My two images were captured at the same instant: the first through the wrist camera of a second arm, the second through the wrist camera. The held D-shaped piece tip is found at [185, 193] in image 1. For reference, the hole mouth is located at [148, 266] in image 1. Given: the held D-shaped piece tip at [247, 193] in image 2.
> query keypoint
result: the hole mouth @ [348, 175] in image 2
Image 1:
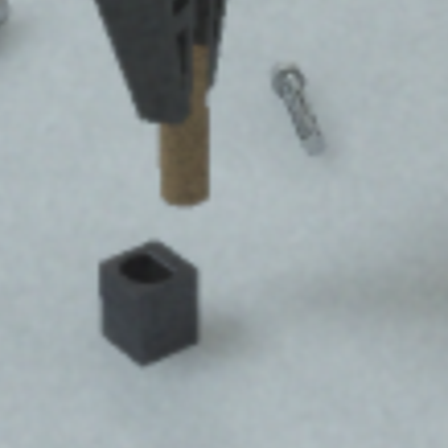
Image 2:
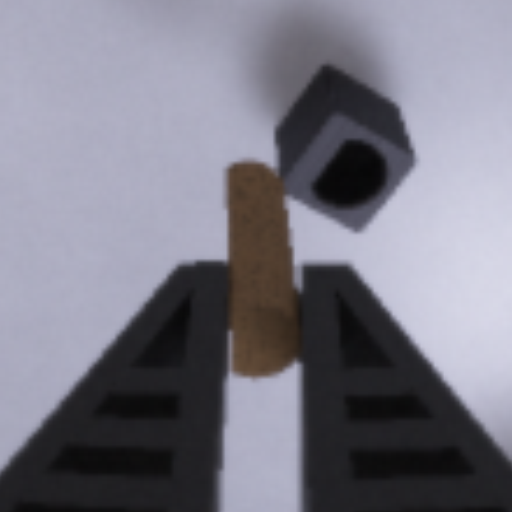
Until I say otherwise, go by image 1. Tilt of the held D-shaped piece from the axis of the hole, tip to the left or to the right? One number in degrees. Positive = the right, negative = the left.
1
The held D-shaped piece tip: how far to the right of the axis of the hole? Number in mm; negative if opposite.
7
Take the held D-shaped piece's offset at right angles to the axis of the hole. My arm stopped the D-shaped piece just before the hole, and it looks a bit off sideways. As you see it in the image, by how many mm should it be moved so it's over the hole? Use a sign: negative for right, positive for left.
+7 mm
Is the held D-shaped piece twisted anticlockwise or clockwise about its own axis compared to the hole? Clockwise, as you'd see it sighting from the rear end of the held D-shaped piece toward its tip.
anticlockwise
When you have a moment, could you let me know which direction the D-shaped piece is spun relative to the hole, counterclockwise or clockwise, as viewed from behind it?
Counterclockwise
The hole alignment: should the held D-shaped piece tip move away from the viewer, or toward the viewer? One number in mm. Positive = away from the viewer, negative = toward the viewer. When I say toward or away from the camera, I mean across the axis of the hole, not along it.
-11
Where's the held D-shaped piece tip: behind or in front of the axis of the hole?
behind
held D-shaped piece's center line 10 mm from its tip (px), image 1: [183, 145]
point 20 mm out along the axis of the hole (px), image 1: [145, 168]
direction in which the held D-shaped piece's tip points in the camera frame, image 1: [0.05, 0.76, 0.65]
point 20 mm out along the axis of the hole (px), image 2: [366, 263]
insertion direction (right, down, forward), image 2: [0.04, -0.36, 0.93]
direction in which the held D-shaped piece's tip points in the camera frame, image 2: [0.03, -0.37, 0.93]
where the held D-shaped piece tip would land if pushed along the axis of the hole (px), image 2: [246, 161]
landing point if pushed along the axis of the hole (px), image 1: [186, 231]
